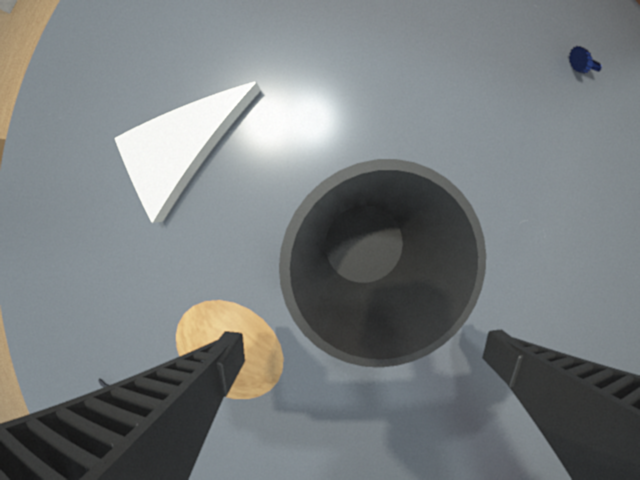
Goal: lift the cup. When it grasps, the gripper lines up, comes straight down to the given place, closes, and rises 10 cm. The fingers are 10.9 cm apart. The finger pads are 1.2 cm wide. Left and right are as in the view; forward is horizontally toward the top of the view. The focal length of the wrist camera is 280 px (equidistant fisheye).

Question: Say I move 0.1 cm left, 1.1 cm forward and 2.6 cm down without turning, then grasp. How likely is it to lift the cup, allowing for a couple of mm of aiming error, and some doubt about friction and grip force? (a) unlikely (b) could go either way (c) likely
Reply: b

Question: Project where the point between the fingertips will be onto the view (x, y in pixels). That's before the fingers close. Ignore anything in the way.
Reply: (363, 308)
